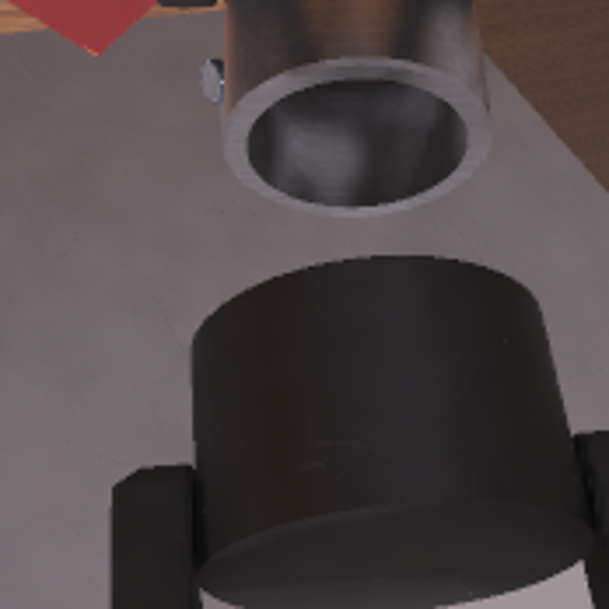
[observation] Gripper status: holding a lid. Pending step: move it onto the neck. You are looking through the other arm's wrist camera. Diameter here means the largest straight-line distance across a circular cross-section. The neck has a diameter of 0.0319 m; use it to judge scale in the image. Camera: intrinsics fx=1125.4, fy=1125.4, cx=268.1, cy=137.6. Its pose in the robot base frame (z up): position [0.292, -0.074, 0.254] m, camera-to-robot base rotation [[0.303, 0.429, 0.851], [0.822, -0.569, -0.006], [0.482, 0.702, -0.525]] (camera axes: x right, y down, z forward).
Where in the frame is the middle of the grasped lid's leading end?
(365, 342)

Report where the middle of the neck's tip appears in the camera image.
(356, 148)

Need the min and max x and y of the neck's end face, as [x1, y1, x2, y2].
[227, 65, 487, 216]

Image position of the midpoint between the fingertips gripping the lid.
(381, 461)

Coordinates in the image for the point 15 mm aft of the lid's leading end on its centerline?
(384, 482)

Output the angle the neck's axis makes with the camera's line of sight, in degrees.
55

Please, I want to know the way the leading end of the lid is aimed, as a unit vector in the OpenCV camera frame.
[-0.07, -0.81, 0.59]

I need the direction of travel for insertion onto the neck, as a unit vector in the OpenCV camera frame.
[0.00, -0.81, 0.59]

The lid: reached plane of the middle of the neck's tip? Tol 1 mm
no

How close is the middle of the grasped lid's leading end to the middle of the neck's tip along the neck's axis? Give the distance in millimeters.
24.9 mm

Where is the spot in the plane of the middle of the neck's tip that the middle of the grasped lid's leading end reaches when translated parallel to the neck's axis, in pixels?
(355, 149)

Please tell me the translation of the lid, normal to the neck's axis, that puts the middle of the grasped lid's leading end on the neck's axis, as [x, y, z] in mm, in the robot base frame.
[-0.3, 0.2, 0.0]

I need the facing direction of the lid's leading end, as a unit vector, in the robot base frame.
[0.13, 0.40, -0.91]

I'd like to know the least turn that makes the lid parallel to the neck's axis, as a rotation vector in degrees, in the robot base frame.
[4, -1, 0]

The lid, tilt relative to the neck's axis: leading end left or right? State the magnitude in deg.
4° left

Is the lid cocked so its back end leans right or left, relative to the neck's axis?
right

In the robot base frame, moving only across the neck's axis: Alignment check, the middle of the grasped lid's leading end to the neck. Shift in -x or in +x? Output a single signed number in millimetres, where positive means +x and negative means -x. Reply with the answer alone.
-0.3
